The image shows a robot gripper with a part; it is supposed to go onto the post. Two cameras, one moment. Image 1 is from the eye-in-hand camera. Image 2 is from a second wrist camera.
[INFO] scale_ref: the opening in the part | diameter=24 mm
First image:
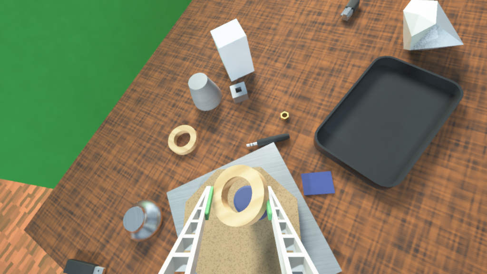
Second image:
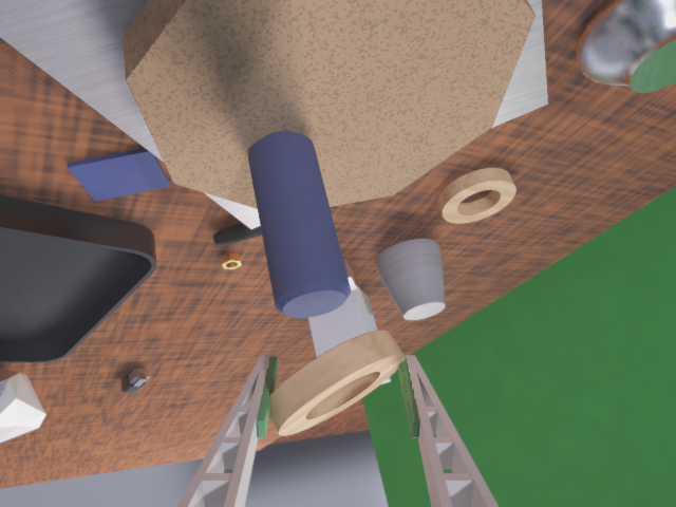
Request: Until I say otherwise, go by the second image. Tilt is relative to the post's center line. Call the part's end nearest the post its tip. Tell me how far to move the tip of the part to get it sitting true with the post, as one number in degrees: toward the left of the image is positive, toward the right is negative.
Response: -18°
